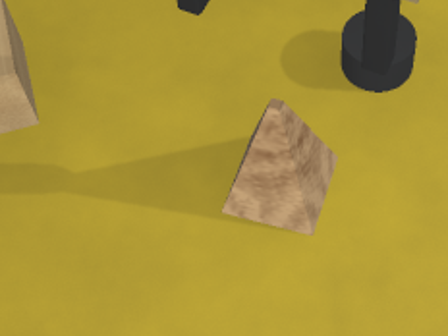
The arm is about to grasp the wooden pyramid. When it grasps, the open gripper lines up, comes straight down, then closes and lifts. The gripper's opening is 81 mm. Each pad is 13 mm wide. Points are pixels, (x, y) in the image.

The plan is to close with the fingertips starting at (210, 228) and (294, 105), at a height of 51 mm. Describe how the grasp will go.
It's held firmly, and lifts cleanly.
